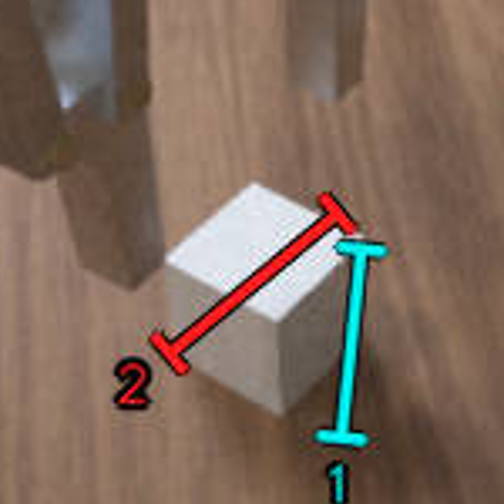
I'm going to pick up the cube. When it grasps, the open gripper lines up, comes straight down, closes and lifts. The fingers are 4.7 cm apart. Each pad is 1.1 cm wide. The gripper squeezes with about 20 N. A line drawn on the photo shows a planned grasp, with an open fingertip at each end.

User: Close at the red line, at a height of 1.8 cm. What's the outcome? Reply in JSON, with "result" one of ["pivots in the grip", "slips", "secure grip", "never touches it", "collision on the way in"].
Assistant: {"result": "secure grip"}
